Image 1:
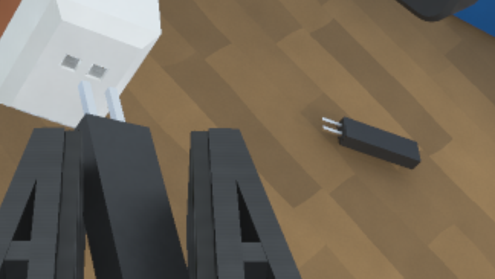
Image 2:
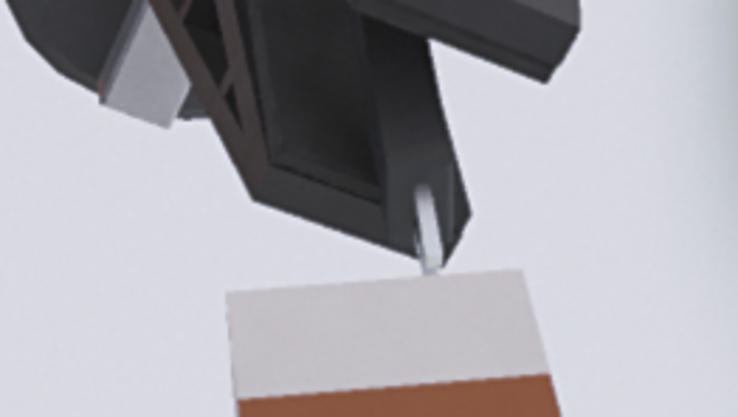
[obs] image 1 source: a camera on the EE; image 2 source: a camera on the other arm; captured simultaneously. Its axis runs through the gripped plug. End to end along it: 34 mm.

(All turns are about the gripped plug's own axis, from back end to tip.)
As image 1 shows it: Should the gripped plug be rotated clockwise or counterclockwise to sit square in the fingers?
counterclockwise
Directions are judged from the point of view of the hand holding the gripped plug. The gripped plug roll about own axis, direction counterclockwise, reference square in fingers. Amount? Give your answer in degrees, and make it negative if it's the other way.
-29
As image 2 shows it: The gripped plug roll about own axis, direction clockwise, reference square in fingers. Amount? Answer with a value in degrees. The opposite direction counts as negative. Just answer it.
-29
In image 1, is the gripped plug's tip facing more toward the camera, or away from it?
away
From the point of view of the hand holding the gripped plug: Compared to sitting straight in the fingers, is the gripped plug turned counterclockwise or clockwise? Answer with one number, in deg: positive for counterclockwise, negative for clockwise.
-29
